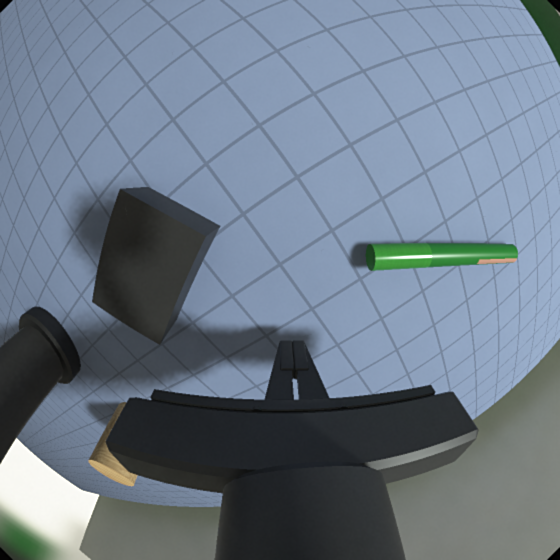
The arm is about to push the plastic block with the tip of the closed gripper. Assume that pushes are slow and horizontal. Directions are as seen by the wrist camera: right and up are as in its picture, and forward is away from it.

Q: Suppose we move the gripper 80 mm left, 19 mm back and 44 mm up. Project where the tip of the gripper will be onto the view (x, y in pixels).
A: [150, 271]

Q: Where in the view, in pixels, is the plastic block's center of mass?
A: [149, 265]

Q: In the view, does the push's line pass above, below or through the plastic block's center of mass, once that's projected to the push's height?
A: Through it

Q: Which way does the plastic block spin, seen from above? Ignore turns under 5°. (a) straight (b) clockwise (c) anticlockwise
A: a

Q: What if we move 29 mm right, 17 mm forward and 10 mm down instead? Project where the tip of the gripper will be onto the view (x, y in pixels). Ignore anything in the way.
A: [331, 351]

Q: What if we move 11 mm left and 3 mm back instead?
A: [273, 347]
